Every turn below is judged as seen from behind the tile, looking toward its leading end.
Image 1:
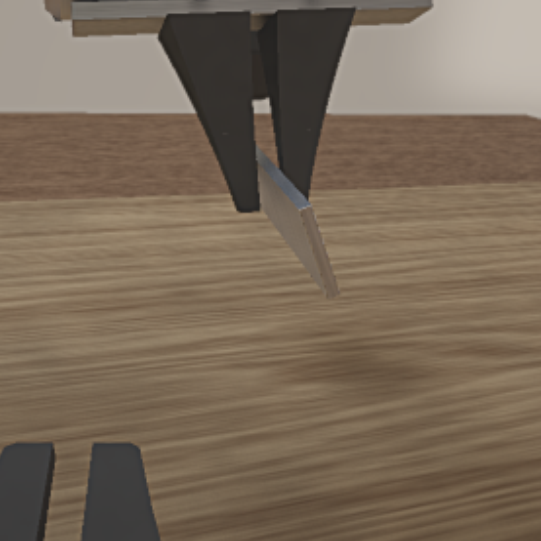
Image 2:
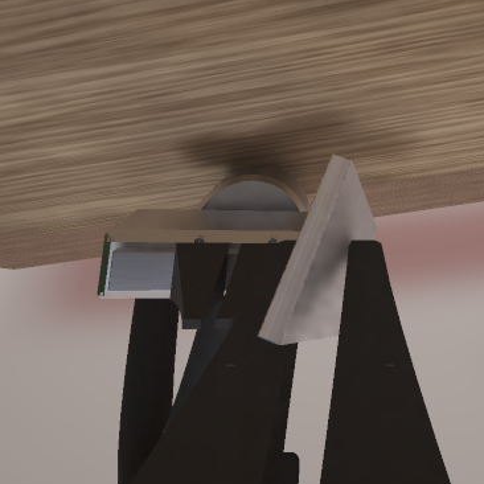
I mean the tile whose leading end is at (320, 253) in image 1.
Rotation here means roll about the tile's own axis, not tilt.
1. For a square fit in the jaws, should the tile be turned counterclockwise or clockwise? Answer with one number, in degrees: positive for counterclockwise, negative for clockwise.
+18
